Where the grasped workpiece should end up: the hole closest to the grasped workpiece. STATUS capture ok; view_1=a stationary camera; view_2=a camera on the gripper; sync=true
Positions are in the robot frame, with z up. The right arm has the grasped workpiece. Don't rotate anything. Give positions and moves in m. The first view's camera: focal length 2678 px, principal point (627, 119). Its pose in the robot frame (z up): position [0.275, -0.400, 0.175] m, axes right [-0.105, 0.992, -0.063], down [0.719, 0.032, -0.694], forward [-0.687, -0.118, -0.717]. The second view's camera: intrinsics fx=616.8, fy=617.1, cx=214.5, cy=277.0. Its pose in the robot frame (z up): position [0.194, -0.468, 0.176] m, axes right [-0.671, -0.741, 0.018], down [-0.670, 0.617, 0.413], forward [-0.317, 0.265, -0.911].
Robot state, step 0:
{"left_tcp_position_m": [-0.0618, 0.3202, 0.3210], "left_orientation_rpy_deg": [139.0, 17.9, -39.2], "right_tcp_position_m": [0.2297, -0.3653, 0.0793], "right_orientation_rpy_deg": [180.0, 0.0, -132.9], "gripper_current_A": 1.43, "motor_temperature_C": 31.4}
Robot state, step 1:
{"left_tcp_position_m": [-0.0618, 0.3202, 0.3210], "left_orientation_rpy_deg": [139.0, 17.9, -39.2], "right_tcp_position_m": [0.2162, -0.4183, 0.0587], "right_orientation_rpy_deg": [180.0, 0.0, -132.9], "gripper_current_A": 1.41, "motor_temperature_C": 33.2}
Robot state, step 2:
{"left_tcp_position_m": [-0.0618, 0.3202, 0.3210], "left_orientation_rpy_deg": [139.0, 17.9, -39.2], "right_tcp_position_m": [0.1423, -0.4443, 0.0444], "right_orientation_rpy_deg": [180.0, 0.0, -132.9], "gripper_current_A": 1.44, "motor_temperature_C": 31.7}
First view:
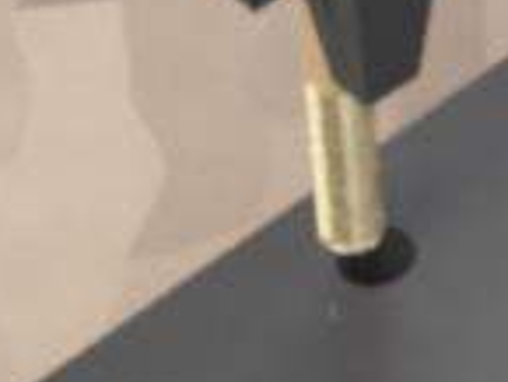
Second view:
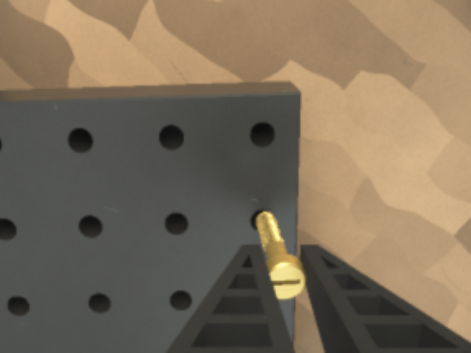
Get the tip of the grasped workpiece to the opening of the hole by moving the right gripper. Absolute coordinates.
[0.1417, -0.4430, 0.0411]
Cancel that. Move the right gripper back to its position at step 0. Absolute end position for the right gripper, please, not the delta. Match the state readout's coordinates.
[0.2297, -0.3653, 0.0793]
